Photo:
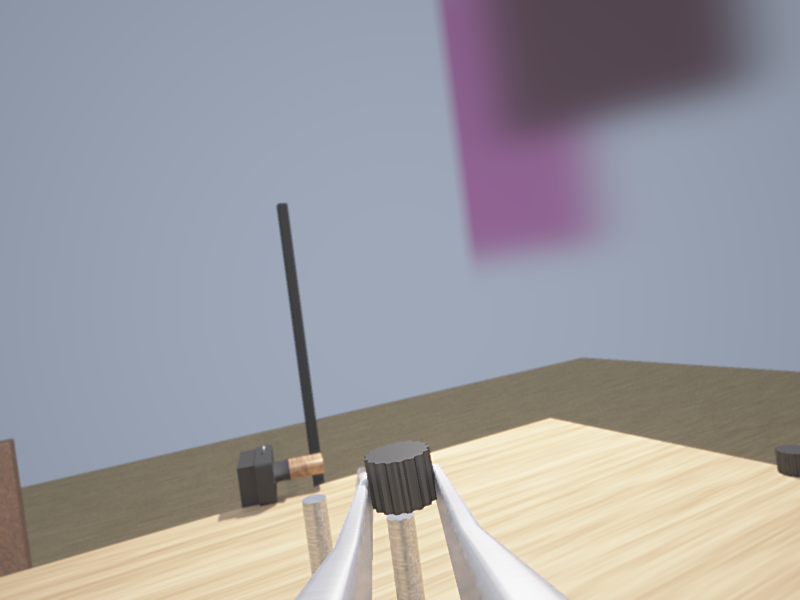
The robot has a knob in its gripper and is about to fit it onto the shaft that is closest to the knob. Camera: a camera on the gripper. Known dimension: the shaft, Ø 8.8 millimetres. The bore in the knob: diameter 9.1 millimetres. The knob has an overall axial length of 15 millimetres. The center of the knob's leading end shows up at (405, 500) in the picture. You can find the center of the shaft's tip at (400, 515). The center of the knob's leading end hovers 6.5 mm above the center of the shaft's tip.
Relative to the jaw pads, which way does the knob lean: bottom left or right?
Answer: right
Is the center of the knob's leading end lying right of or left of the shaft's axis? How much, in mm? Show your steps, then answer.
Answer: Bottom at (405, 500), shaft at (400, 515)
Gap along the axis ≈ 6.5 mm
Pushed straight on, it lands at (407, 522)
Its miss has a component of 6.7 px right
Scale that way ≈ 3.27 px/mm
Offset = 6.7 / 3.27 = 2.0 mm
Final answer: right, 2.0 mm
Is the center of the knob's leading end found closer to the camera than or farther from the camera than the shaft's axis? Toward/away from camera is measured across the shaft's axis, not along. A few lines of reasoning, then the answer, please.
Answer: Bottom at (405, 500), shaft at (400, 515)
Gap along the axis ≈ 6.5 mm
Pushed straight on, it lands at (407, 522)
Its miss has a component of 8.0 px closer to the camera
Scale that way ≈ 1.32 px/mm
Offset = 8.0 / 1.32 = 6.1 mm
Final answer: closer
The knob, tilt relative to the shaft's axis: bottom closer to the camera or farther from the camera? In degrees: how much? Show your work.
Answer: If it were straight, the knob would be seen about 69° from end-on
It's seen about 69° from end-on
Its upper end leans 69 - 69 = 0°
Final answer: 0°
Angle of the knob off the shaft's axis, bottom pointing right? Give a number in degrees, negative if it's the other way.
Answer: 3
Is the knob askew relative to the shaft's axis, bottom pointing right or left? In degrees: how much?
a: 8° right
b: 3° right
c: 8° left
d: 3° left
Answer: b
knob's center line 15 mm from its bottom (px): (396, 451)
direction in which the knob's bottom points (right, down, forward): [0.18, 0.98, 0.04]
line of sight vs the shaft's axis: 68°
